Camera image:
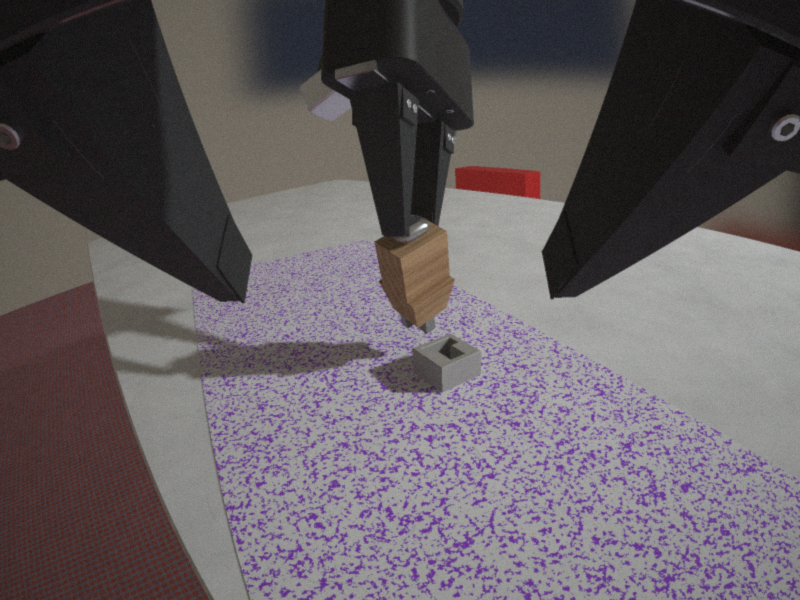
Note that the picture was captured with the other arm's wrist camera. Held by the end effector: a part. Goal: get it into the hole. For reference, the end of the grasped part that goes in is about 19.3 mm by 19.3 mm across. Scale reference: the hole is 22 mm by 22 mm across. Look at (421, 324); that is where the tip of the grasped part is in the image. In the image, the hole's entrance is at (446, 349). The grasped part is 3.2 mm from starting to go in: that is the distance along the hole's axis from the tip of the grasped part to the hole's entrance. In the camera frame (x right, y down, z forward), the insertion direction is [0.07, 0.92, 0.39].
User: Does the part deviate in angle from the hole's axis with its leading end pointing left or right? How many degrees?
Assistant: right, 2°
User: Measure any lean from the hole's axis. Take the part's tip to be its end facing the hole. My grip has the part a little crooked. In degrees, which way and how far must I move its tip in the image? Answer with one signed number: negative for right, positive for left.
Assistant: 2°
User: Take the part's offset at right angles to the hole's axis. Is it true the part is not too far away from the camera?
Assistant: No
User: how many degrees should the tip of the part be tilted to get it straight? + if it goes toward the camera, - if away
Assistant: +20°
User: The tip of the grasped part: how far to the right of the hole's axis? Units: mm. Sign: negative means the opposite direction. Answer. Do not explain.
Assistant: -15
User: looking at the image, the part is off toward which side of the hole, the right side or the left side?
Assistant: the left side
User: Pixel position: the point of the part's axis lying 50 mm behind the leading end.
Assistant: (414, 267)
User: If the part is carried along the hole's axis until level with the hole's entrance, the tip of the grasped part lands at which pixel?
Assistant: (422, 328)
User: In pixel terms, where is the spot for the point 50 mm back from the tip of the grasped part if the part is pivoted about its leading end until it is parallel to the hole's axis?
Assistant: (417, 253)
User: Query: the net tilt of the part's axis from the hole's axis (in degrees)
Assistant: 20°
